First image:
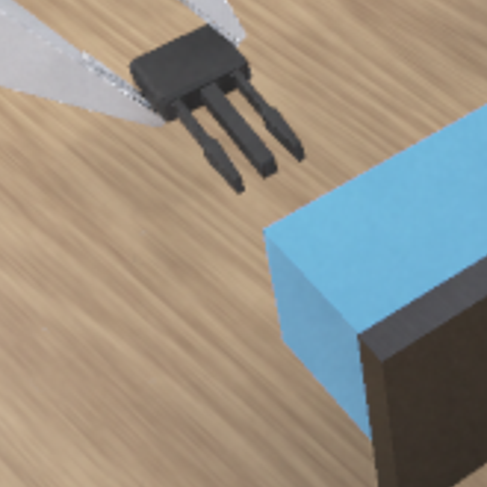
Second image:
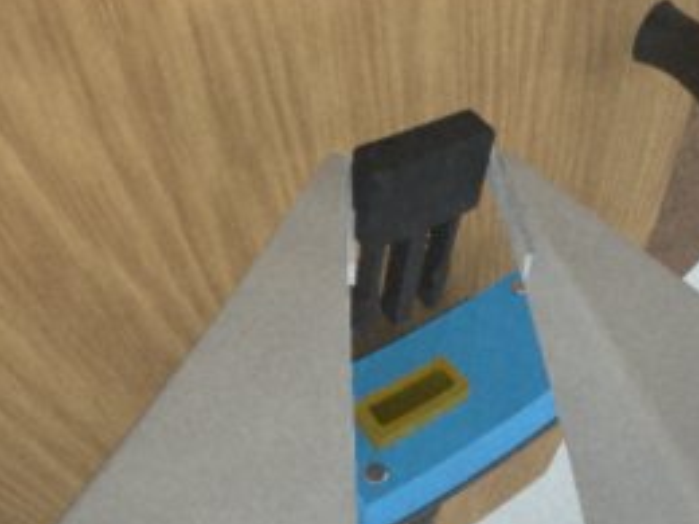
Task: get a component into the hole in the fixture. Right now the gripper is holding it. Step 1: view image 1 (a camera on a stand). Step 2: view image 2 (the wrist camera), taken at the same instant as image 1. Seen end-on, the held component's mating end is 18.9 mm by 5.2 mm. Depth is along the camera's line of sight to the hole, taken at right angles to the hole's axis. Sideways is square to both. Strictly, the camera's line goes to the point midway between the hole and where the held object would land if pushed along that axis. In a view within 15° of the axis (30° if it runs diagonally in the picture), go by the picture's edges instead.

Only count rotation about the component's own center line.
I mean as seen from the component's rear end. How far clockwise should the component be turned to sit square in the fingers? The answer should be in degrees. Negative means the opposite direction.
28

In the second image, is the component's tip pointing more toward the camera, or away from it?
away

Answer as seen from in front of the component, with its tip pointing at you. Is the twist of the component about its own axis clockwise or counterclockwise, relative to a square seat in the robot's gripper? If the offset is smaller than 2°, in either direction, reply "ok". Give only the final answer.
clockwise
